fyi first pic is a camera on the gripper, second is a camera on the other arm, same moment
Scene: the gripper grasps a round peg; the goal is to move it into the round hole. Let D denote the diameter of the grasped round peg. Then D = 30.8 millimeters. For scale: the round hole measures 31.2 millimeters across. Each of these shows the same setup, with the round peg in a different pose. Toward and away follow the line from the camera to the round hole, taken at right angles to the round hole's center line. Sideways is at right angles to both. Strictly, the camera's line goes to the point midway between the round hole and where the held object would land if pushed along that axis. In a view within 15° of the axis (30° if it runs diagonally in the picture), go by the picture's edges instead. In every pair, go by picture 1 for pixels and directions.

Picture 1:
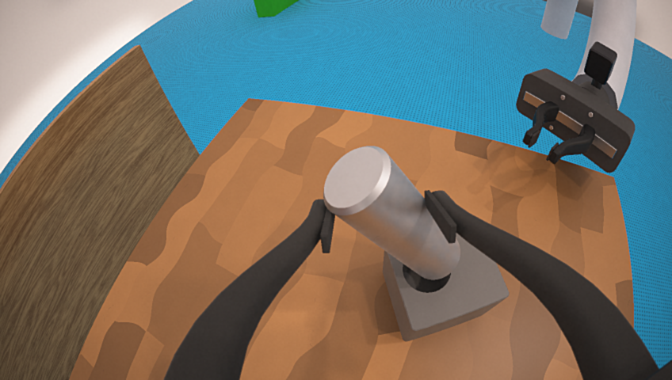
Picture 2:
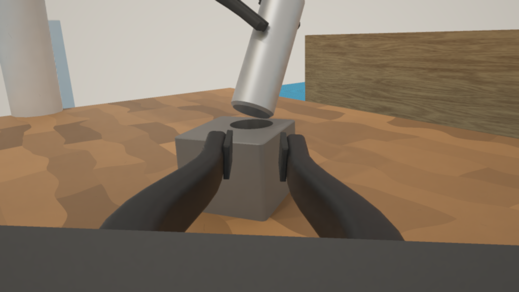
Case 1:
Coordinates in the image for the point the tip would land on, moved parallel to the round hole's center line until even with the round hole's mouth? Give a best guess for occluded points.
(434, 262)

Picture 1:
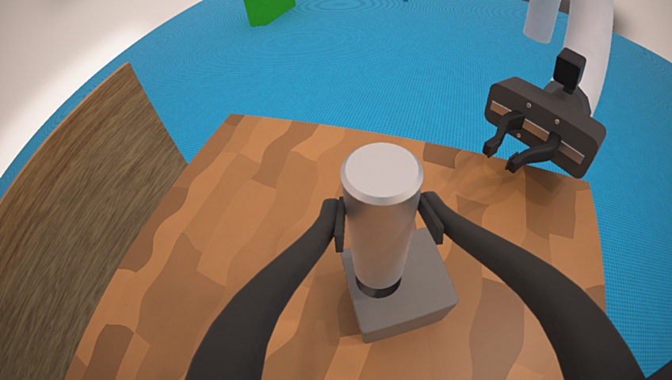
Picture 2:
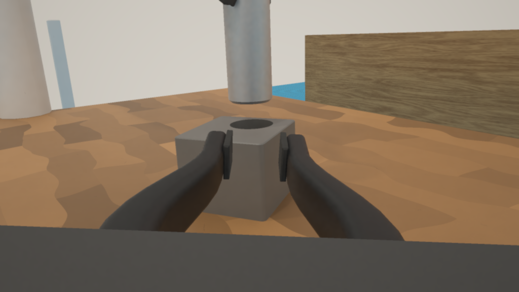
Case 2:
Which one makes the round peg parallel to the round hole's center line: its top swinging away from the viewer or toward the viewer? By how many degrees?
0°
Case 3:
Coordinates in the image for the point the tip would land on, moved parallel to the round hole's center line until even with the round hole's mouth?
(378, 276)

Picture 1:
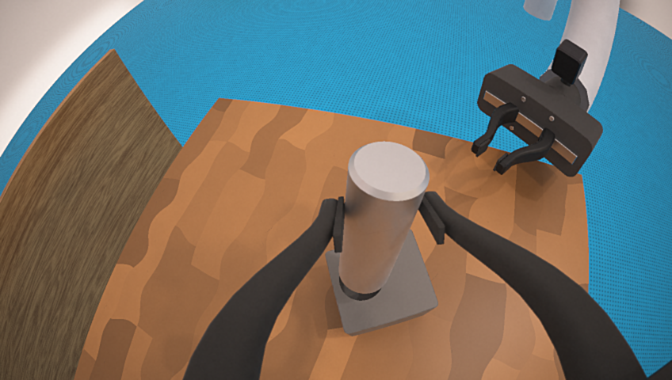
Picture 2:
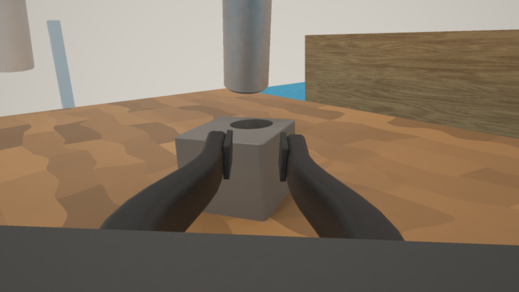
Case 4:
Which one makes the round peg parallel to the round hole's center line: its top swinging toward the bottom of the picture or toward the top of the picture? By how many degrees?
down, 10°
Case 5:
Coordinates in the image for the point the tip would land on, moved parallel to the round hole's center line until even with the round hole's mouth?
(364, 281)
